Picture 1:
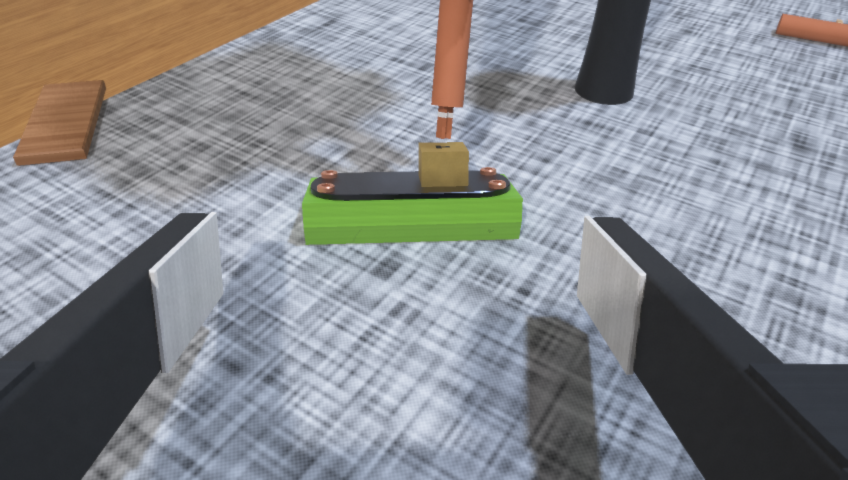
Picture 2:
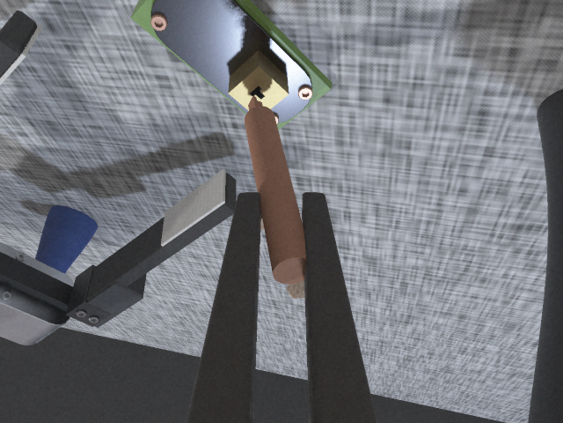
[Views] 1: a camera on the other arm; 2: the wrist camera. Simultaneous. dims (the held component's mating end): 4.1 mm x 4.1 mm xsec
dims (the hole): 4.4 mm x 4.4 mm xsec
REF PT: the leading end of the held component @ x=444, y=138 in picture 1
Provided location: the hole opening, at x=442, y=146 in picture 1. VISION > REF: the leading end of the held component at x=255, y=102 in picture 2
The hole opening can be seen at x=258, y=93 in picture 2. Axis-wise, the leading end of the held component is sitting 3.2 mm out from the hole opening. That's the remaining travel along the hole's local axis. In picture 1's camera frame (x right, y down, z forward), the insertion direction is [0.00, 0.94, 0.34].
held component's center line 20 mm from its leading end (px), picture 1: x=449, y=74
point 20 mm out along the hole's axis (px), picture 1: x=443, y=84
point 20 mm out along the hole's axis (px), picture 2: x=258, y=127
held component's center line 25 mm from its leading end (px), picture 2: x=265, y=146
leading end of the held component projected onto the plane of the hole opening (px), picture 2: x=255, y=97
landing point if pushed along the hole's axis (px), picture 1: x=444, y=147

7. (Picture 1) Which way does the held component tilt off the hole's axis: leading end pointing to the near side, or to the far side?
near side

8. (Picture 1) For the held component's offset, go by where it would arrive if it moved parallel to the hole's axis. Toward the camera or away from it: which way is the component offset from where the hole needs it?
Toward

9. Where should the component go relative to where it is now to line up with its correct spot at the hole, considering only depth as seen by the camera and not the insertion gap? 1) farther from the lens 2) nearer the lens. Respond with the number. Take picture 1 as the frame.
1

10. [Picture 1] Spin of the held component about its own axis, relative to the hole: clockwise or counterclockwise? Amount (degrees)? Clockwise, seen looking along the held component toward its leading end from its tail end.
19.6 deg counterclockwise

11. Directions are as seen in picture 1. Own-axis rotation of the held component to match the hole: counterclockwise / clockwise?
clockwise

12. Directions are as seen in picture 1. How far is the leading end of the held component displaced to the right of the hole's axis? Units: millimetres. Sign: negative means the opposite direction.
0.4
